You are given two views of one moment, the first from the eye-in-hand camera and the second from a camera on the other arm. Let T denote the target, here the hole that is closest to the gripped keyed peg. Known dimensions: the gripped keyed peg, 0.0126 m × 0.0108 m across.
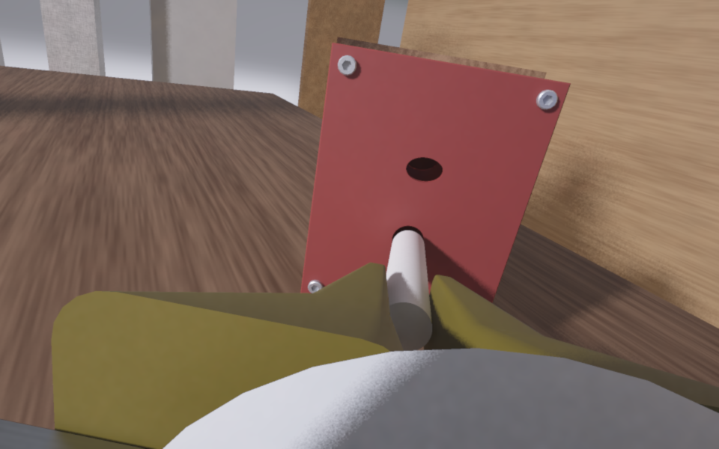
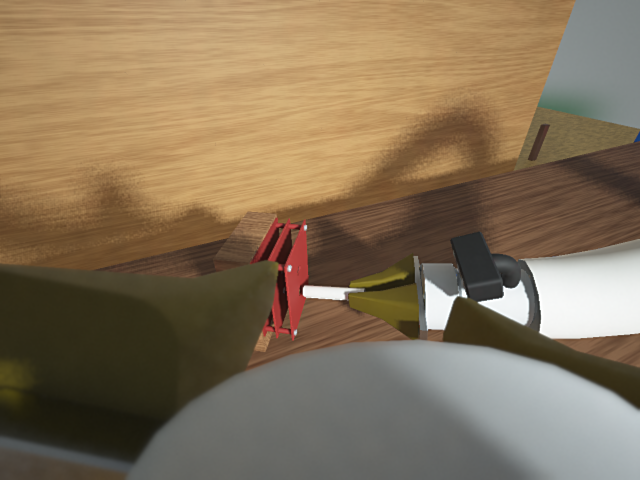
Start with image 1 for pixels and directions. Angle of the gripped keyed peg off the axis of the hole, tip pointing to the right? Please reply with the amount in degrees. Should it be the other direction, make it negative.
+2
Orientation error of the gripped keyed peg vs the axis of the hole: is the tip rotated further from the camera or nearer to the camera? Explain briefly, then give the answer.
If it were straight, the gripped keyed peg would be seen about 26° from end-on
It's seen about 16° from end-on
Its tail end leans 26 - 16 = 10° nearer to the camera, so its tip points further from the camera
Final answer: Further
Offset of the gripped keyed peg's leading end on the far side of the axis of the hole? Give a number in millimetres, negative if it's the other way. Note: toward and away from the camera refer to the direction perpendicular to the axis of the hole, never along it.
0.0
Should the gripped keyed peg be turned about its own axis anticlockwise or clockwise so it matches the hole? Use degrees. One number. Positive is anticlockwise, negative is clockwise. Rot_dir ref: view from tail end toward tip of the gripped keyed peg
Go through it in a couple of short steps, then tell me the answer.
Across its tip, its midline runs from [392, 242] to [423, 249]
Matched to the hole, that would run from [392, 242] to [423, 249]
So it's rolled about 0°
Final answer: 0
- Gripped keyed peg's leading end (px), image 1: [408, 245]
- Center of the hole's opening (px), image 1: [407, 240]
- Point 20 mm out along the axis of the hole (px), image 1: [410, 268]
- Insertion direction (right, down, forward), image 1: [0.10, -0.38, 0.92]
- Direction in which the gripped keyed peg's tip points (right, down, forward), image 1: [0.15, -0.22, 0.96]
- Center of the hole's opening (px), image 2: [300, 290]
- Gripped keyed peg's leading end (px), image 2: [304, 290]
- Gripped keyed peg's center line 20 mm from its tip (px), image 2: [324, 292]
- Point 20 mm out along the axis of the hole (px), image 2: [320, 292]
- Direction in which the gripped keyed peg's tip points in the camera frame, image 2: [-0.95, -0.01, 0.30]
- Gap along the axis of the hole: 4.4 mm
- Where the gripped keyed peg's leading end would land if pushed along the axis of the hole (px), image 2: [300, 290]
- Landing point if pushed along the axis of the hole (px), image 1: [407, 240]
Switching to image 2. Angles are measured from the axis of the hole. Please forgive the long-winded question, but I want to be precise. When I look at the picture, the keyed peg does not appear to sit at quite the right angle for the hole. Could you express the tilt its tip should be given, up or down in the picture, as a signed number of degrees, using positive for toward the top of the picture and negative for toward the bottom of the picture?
+3°
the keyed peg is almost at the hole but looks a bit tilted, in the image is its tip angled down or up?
its tip is angled down.
